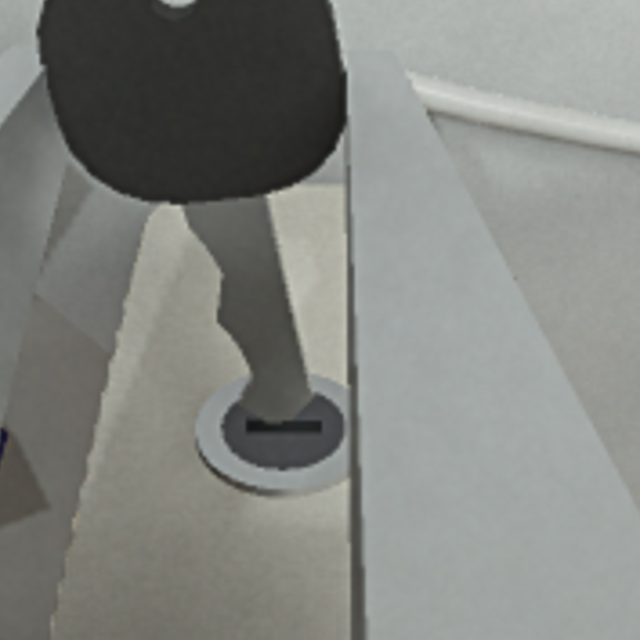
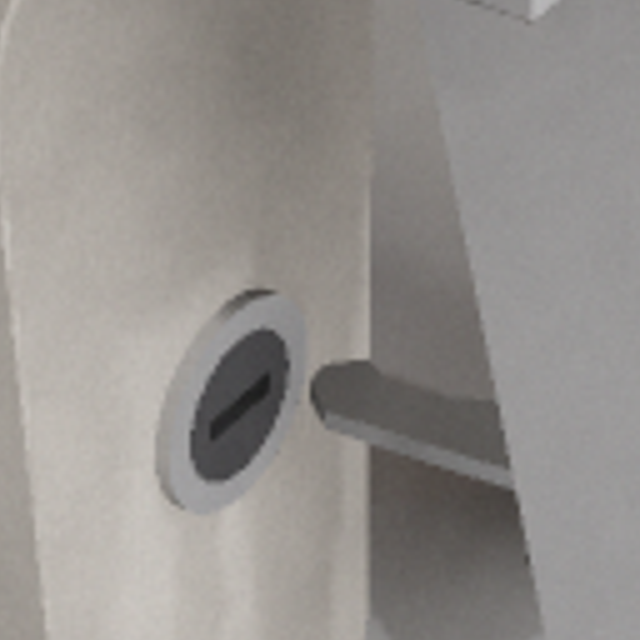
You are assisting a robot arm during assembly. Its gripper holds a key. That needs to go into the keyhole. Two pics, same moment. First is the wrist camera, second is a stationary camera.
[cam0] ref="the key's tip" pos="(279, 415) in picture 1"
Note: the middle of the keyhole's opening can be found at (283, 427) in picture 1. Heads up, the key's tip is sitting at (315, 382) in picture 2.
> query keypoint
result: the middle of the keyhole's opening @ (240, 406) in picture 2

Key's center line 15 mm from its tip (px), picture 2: (480, 434)
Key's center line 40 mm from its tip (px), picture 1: (199, 98)
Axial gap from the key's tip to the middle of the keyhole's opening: 8 mm
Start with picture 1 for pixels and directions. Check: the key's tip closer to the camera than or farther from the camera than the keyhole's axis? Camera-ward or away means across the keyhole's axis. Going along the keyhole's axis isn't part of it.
Closer
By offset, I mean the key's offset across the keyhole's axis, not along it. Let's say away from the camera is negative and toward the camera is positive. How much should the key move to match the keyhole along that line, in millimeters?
-6 mm
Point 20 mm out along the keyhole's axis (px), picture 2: (432, 494)
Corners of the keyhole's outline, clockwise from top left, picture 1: (246, 419), (321, 420), (320, 434), (245, 433)
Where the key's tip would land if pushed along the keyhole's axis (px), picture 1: (281, 465)
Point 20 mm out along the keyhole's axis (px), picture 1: (279, 296)
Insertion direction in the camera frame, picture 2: [-0.78, -0.46, 0.43]
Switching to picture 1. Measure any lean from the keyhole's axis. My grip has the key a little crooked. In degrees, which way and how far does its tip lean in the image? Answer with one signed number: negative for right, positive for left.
-9°
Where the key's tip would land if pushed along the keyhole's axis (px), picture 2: (238, 347)
